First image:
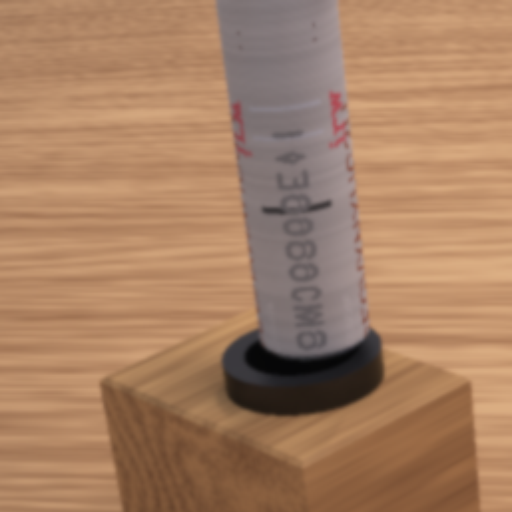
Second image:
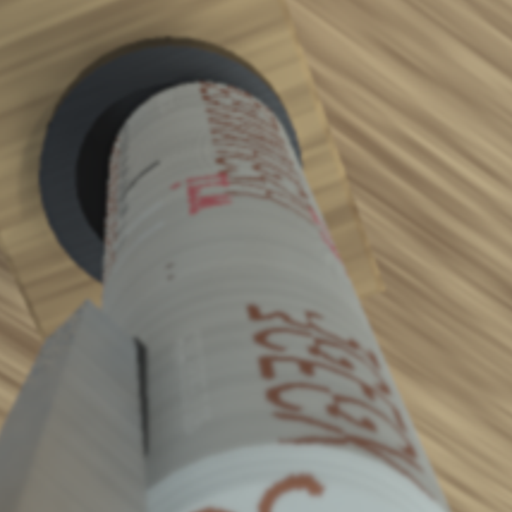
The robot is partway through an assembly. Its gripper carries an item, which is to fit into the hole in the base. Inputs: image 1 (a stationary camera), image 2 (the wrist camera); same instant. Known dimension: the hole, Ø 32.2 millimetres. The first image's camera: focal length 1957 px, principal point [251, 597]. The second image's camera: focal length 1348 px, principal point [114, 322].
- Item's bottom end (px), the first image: [315, 338]
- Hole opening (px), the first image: [301, 350]
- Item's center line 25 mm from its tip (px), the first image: [305, 253]
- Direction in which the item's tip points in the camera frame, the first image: [0.12, 0.84, 0.52]
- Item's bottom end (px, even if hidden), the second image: [201, 170]
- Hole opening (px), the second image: [170, 178]
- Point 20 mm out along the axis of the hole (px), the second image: [173, 213]
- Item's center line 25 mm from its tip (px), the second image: [209, 215]
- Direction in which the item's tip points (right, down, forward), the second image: [0.01, -0.37, 0.93]
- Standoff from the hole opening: 2 mm
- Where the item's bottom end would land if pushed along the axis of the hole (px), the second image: [200, 168]
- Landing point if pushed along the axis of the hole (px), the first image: [316, 343]

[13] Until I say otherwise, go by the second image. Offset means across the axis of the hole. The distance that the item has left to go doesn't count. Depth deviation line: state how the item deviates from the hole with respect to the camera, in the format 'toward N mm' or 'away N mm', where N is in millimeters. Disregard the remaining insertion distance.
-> toward 1 mm
